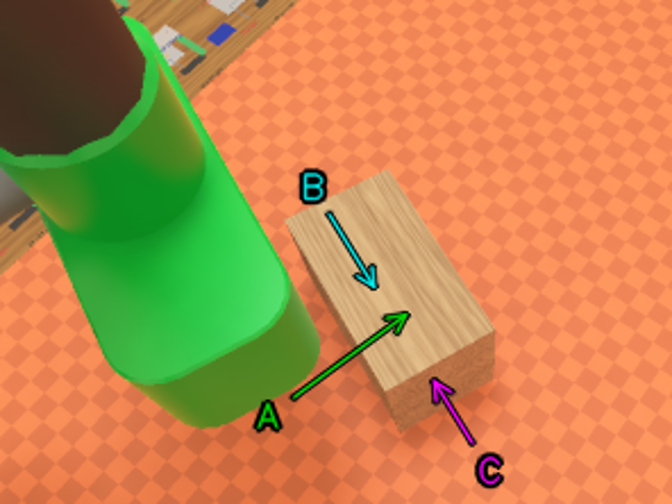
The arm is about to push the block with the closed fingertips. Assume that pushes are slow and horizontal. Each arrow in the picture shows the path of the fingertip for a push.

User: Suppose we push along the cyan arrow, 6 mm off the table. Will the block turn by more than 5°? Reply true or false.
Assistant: false

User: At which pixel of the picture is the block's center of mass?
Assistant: [394, 303]

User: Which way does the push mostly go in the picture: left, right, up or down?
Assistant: down

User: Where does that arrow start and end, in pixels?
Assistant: From [328, 213] to [373, 286]
